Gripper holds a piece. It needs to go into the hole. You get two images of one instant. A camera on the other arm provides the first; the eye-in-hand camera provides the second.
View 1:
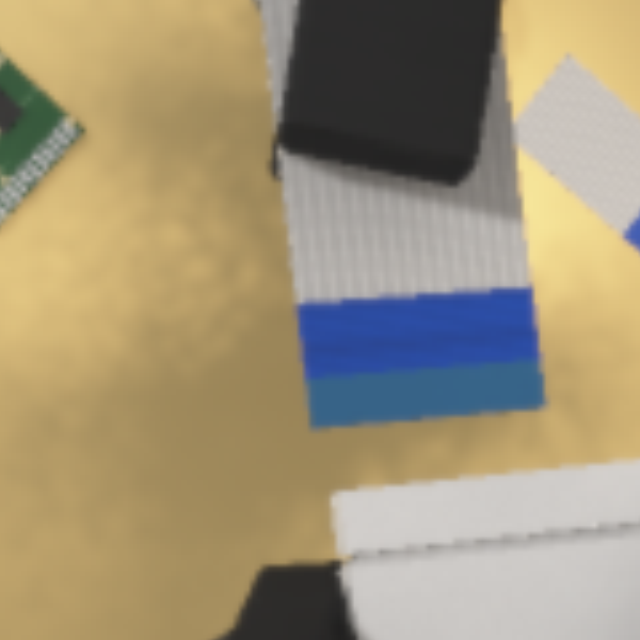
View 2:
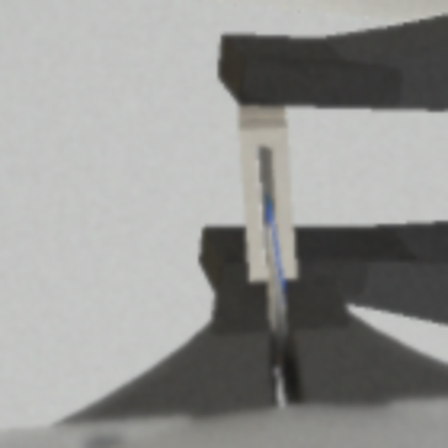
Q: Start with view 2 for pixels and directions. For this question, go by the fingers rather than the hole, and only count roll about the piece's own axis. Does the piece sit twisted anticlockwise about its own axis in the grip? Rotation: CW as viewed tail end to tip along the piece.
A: Yes

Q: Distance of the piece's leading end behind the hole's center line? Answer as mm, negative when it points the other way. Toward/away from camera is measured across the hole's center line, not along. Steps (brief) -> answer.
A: View 2: tip at [276, 249], hole at [268, 207]
View 1: tip at [430, 418], hole at [495, 477]
Let g be the gap along the axis, d the offset away from view 2's camera, and s the offset to the right in view 2
s ≈ 0.8 mm
In view 2 it looks 6.7 mm out along the axis: 0.43 g + 0.9 d = 6.7
In view 1 it looks 5.3 mm out along the axis: 1.0 g + 0.01 d + 0.05 s = 5.3
Solving: g = 5.2 mm, d = 5.0 mm
Answer: 5.0

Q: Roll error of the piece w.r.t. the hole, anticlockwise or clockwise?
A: Anticlockwise

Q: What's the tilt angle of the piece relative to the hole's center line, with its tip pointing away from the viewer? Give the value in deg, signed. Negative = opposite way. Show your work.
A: If it were straight, the piece would be seen about 27° from end-on
It's seen about 27° from end-on
Its tail end leans 27 - 27 = 0°
Answer: 0

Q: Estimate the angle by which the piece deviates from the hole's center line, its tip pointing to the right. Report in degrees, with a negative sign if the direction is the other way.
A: 1
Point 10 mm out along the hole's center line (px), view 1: [481, 355]
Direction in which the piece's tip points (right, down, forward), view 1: [0.12, 0.99, 0.03]
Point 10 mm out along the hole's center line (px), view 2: [270, 235]
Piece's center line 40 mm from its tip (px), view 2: [284, 393]
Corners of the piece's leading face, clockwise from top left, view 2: [264, 194], [269, 193], [287, 301], [283, 301]
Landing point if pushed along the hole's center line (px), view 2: [275, 234]
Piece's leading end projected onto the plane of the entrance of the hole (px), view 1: [437, 482]
